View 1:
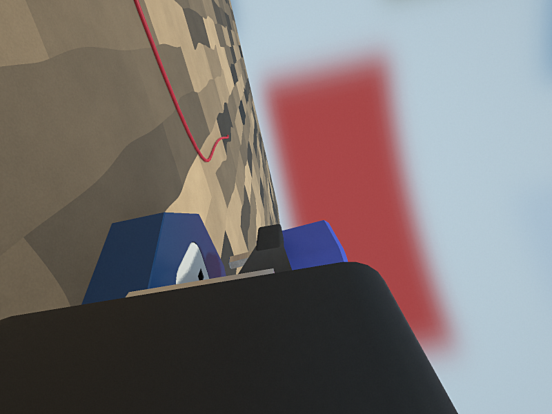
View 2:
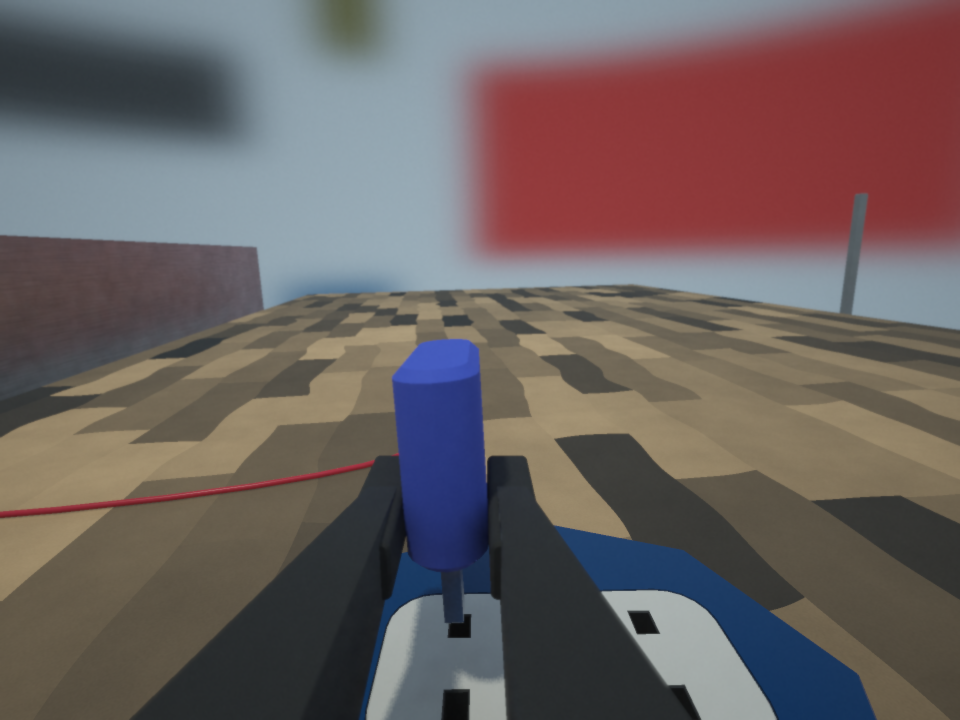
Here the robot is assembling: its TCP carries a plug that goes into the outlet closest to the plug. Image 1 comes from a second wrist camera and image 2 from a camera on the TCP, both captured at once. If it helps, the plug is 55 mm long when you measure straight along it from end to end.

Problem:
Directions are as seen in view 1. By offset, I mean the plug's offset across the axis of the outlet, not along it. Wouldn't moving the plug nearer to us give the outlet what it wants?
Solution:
Yes
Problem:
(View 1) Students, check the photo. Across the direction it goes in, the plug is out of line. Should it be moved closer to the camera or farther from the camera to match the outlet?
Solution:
Closer
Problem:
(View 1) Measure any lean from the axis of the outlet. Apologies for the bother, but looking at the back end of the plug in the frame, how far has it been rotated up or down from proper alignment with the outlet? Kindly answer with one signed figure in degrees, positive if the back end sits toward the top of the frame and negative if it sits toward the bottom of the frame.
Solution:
+3°
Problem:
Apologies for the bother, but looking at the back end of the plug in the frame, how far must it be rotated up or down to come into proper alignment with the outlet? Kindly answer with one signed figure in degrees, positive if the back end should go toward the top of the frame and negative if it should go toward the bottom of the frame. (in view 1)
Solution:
-3°
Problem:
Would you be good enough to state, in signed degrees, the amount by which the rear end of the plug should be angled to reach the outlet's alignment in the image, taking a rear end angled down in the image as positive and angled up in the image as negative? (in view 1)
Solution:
+3°
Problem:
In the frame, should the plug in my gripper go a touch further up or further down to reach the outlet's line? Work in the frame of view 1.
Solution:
down
